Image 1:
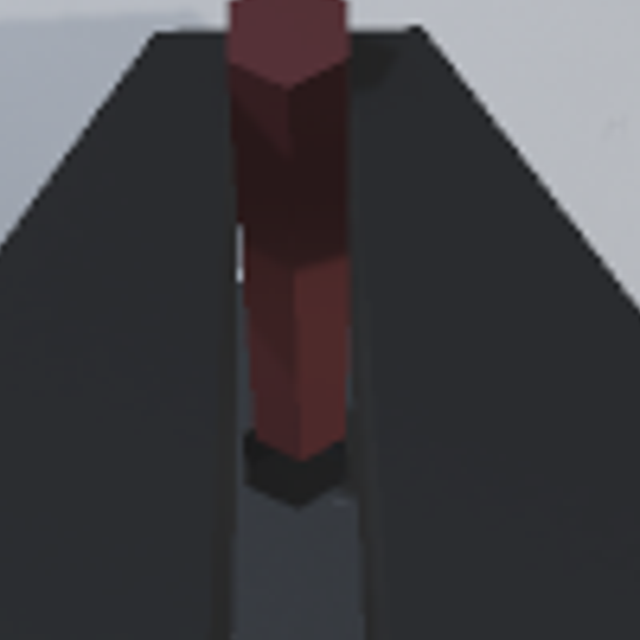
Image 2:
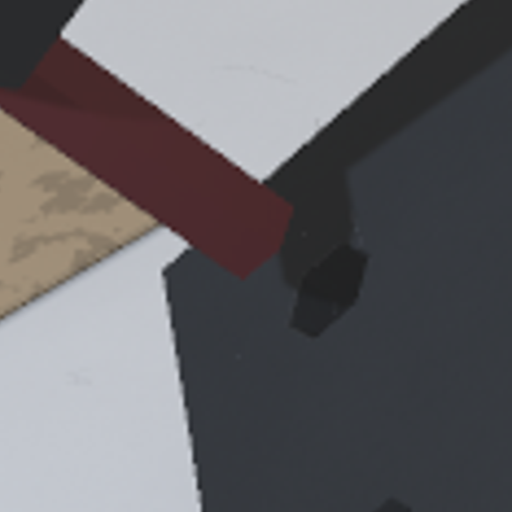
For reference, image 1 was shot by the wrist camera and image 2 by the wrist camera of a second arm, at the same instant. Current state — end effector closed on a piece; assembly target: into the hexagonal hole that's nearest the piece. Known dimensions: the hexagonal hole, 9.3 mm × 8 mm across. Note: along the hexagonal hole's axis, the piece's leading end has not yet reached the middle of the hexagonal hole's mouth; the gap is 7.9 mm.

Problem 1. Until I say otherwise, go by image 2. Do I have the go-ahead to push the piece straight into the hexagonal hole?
Not yet. Roll the piece 2.8 degrees counterclockwise, as seen from its tail end. Then slide it straight in.
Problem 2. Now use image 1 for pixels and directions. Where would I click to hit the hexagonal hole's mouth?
(294, 455)
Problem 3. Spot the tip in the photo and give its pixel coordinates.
(300, 412)
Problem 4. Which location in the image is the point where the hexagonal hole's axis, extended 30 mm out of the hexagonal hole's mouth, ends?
(291, 273)
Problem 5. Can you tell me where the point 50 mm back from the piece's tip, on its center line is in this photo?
(287, 48)
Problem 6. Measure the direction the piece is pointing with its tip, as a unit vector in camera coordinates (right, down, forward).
[0.00, 0.58, 0.81]
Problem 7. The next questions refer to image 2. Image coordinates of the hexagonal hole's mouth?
(327, 289)
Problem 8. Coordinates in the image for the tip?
(257, 236)
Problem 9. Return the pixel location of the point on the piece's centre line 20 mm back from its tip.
(75, 105)
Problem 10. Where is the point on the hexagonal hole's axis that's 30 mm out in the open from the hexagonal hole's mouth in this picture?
(52, 96)
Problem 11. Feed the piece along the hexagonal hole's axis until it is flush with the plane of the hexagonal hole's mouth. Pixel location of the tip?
(326, 286)
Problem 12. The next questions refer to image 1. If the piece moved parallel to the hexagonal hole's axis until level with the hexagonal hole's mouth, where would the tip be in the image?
(301, 455)
